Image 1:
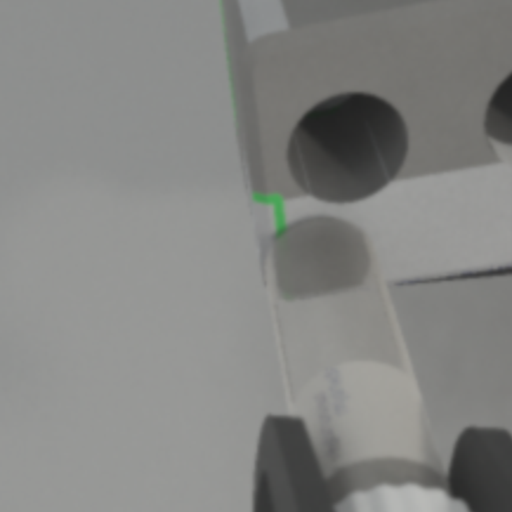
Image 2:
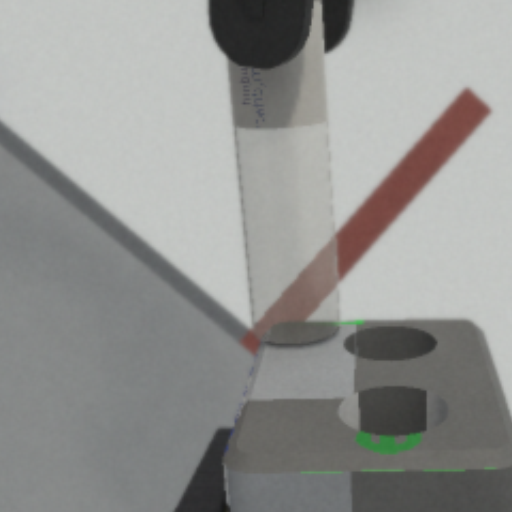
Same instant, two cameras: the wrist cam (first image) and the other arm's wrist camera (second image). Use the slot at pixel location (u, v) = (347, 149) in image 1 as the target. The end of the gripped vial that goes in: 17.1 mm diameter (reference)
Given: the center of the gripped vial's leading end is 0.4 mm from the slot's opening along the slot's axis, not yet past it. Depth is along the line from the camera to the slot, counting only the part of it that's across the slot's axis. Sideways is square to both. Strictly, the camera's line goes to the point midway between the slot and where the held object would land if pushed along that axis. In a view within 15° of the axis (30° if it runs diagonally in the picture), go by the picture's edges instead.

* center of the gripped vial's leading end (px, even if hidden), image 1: (319,262)
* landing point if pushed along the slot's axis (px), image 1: (319,261)
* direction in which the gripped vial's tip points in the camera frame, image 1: [0.08, -0.62, 0.78]
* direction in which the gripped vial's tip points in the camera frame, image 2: [0.04, 0.95, 0.32]
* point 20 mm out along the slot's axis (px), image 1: (367,208)
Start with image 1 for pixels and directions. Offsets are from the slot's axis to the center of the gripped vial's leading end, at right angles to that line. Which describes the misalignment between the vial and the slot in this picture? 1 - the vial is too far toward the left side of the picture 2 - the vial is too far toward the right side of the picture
1
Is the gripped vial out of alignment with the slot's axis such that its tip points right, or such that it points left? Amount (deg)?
0.5° right
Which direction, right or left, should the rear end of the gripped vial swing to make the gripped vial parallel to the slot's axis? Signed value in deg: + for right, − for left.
0.5
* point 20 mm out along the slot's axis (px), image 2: (388,240)
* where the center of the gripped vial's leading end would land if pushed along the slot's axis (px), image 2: (297,333)
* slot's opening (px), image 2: (390,342)
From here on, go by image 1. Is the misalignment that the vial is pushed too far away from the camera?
Yes
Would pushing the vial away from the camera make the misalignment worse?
Yes
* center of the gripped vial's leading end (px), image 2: (297,331)
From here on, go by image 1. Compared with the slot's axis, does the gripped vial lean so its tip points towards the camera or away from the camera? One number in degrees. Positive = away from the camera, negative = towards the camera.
-1.4
